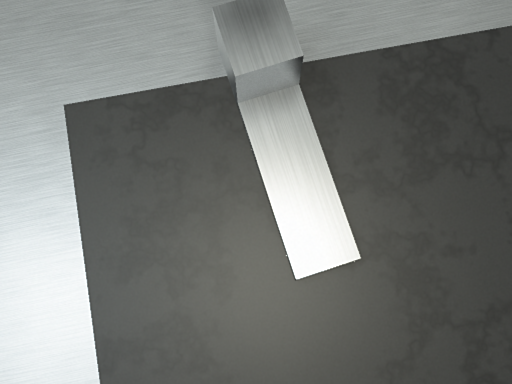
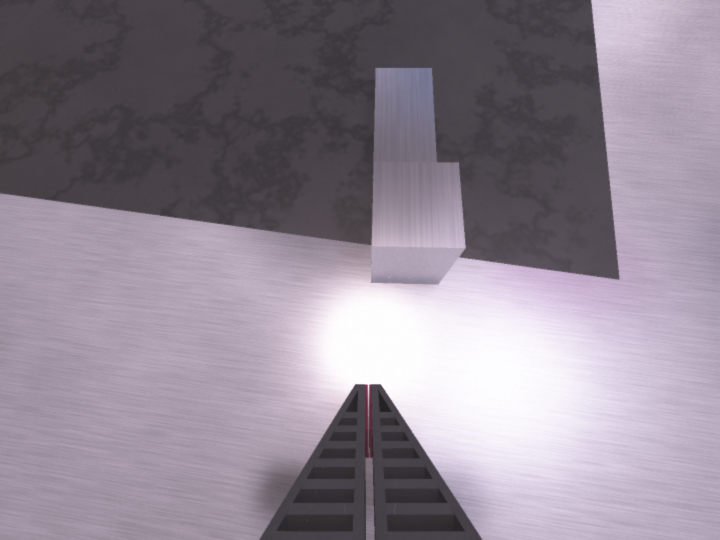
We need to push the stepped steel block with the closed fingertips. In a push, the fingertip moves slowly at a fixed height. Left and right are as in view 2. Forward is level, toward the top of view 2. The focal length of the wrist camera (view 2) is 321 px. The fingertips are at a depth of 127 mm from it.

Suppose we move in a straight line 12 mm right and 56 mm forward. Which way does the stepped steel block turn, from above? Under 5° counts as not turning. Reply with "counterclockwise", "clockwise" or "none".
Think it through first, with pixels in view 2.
The push goes from [368, 396] to [393, 264].
In view 2, it goes mostly up.
The center of mass is at [407, 191]. Projected to the push's height, it's at [404, 202].
The push's line passes through the center of mass.
Pushing up, through the center of mass, slides it with almost no turn.
Answer: none

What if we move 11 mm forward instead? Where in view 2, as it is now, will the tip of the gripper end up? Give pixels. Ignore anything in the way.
[368, 367]

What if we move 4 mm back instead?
[368, 406]

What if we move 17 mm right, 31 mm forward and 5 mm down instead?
[405, 320]
